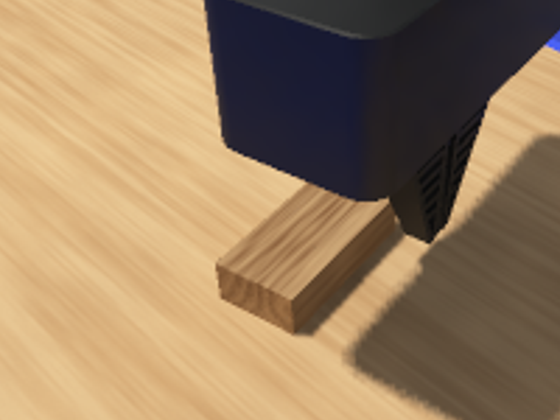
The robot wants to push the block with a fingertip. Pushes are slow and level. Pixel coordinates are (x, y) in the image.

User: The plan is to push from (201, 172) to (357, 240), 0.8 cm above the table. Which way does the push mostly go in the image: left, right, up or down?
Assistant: right

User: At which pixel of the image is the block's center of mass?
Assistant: (311, 244)

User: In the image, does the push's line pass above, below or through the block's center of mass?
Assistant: Above it

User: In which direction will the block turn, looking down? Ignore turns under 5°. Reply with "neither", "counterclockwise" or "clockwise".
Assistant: clockwise
